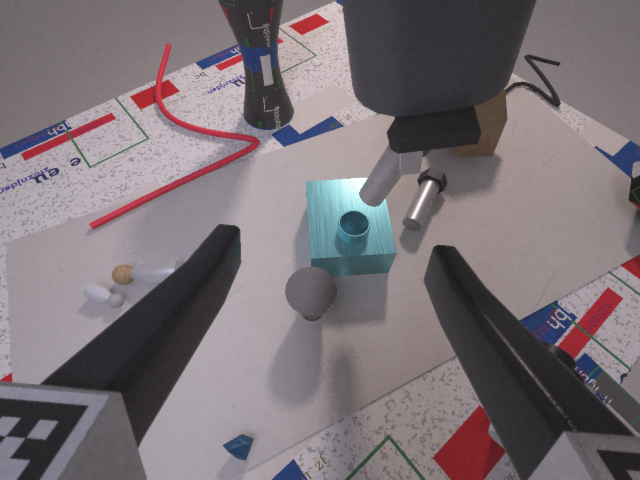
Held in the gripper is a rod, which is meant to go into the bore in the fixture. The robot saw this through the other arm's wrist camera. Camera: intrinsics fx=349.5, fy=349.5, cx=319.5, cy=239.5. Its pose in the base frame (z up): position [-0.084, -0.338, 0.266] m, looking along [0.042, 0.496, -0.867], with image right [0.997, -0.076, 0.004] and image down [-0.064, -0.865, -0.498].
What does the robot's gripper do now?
Tilt the rod's top 16° to the left and 5° toward the viewer, pivoting on its lower end. Move the rod 8 mm to the left and 3 mm toward the viewer. Then push it straight in.
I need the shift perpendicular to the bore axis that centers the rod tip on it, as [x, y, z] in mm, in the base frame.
[-8.7, -1.1, 0.0]
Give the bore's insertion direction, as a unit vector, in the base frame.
[0.00, 0.00, -1.00]
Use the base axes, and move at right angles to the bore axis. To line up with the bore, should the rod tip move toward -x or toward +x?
-x
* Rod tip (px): [370, 196]
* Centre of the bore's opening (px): [354, 222]
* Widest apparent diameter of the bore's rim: 29 px
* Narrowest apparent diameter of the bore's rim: 24 px
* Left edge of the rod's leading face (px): [359, 191]
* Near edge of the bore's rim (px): [351, 235]
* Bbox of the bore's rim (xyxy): [339, 211, 368, 235]
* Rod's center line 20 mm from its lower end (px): [383, 177]
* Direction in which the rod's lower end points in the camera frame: [-0.29, 0.50, 0.81]
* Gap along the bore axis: 31 mm
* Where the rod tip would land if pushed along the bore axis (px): [365, 221]
